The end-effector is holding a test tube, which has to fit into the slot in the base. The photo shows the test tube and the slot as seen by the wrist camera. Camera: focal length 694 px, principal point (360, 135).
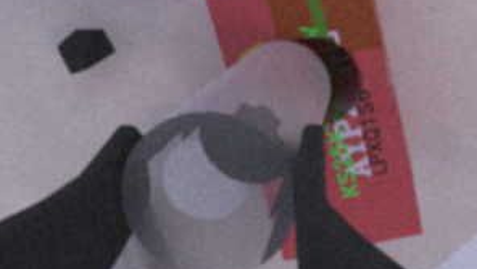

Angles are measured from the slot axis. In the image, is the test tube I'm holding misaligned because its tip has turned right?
Yes
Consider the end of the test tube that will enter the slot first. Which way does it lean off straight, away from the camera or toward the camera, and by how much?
Away from the camera, 5°
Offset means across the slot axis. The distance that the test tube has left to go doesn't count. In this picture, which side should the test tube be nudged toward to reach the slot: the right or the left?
It should be nudged toward the right.
